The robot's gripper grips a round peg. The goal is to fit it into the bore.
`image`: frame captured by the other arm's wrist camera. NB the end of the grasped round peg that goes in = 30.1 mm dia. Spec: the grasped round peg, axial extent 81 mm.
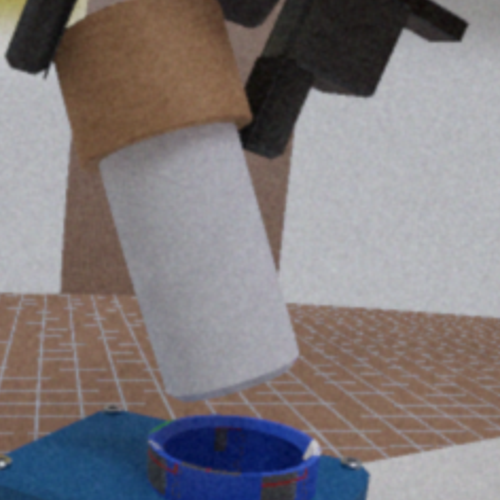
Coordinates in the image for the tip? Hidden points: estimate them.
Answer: (235, 380)
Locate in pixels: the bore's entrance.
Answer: (234, 442)
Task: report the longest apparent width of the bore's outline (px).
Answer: 141
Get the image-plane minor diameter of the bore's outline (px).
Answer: 49
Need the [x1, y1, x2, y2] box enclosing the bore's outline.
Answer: [164, 419, 305, 469]
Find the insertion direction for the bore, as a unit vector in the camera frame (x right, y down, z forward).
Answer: [-0.12, 0.95, 0.29]
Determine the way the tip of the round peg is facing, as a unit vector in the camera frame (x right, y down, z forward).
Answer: [0.26, 0.93, 0.25]
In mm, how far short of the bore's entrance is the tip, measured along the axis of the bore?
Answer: 14.0 mm
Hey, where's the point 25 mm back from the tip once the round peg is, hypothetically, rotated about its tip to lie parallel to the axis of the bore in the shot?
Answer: (246, 266)
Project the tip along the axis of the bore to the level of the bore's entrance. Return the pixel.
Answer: (230, 440)
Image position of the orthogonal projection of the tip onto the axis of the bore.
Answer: (240, 381)
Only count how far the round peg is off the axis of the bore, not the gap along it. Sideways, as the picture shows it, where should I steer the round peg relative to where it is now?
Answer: Further right
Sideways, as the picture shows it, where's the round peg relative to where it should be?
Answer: Too far left
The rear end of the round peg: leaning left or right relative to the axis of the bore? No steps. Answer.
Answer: Left
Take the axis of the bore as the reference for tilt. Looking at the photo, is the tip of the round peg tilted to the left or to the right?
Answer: To the right.
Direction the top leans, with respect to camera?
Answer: Away from the camera.
